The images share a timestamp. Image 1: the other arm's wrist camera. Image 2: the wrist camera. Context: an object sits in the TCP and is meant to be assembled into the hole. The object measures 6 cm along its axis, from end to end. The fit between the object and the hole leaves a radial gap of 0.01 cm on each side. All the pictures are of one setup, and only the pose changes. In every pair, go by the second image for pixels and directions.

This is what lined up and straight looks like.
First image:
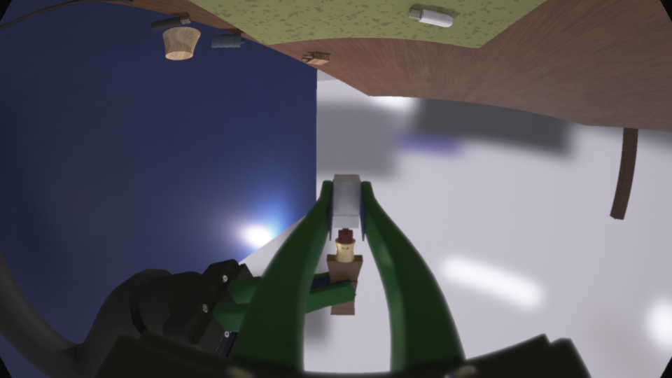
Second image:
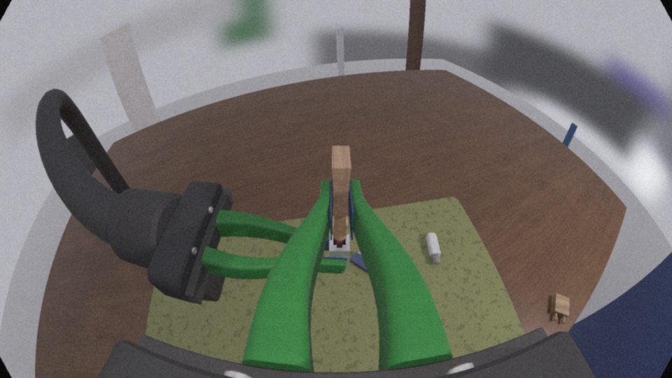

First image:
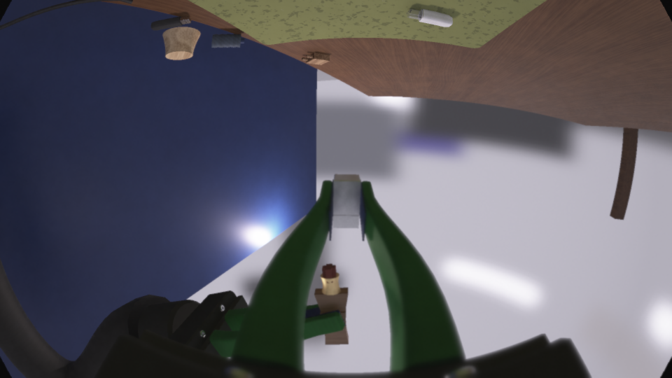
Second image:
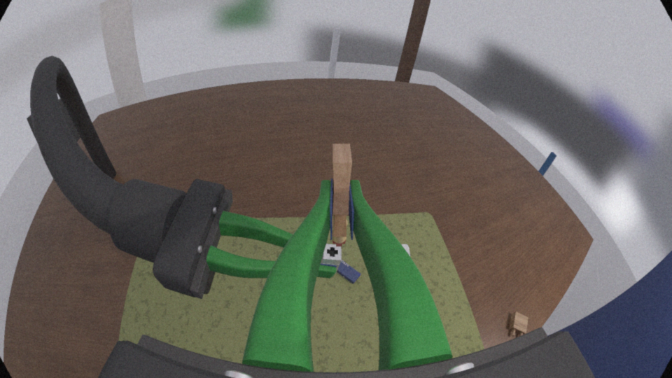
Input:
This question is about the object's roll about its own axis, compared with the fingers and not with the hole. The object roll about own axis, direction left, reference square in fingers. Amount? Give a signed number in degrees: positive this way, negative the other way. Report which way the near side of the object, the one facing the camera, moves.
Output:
0
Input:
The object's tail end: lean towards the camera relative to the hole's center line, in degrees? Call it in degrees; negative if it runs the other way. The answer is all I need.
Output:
-3
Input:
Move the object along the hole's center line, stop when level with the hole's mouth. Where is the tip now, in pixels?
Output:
(331,262)
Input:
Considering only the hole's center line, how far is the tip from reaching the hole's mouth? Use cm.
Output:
2.8 cm

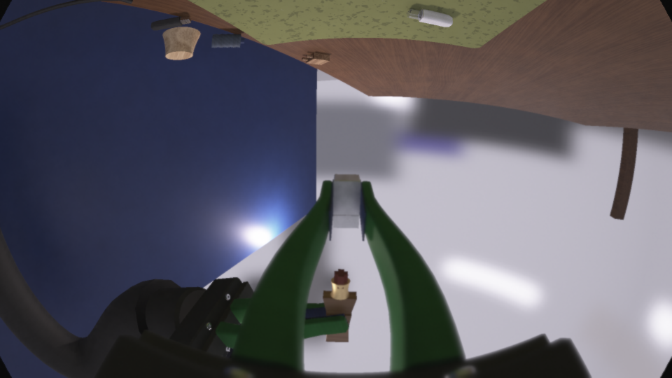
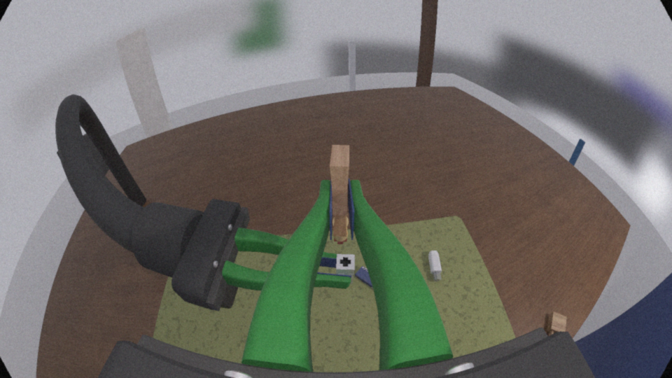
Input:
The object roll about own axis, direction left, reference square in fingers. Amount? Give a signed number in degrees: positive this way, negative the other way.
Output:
+3
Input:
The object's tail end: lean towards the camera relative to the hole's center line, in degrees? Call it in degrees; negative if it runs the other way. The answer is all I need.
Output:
+1
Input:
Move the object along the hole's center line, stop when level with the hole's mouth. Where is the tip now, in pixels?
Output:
(339,263)
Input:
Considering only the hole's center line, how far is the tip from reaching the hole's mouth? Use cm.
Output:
2.9 cm

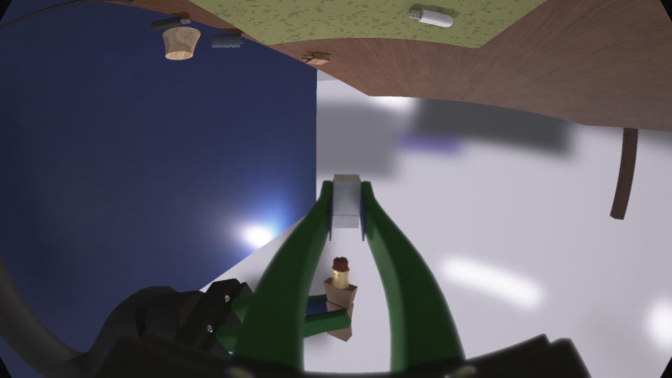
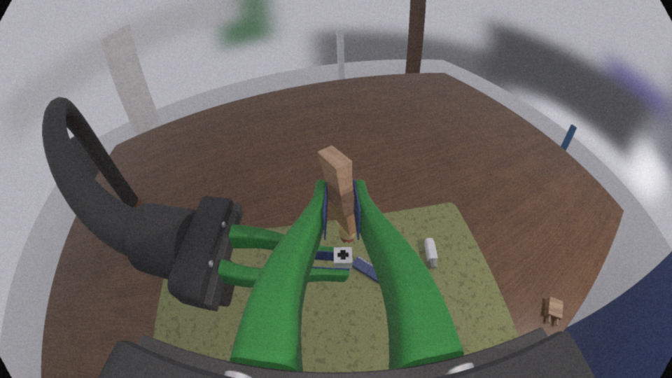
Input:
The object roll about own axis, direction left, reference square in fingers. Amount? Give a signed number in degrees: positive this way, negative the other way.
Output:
-32
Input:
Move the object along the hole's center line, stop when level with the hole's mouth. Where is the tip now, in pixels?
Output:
(346,257)
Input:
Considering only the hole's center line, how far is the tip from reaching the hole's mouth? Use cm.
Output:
2.4 cm
